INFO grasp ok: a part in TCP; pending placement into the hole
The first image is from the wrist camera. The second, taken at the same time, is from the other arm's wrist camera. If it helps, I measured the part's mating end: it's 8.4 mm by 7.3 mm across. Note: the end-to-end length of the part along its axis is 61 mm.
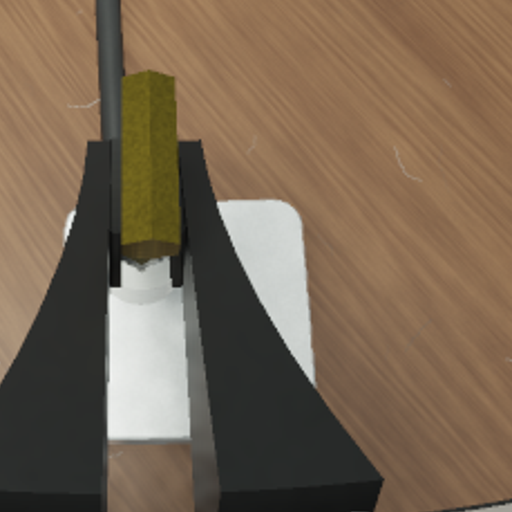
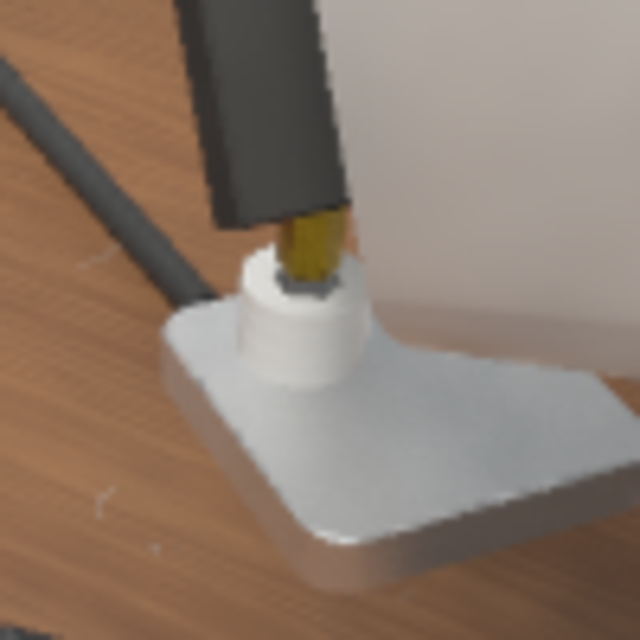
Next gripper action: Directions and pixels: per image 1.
It's lined up and straight, so push it straight in.
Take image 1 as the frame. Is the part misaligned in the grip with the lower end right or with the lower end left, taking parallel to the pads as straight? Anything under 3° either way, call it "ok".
ok
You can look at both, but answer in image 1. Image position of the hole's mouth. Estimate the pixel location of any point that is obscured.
[141, 248]
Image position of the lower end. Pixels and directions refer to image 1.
[141, 245]
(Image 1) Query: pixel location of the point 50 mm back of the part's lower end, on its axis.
[147, 133]
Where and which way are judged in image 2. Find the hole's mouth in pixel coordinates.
[306, 279]
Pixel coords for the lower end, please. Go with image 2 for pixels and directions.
[307, 267]
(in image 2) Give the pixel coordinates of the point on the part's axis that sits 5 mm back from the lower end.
[310, 234]
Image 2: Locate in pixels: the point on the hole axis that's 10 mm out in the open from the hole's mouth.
[312, 214]
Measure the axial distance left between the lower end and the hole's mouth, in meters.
0.0019 m
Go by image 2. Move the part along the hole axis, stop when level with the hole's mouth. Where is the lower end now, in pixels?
[306, 279]
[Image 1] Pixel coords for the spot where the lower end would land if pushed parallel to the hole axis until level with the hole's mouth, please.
[141, 248]
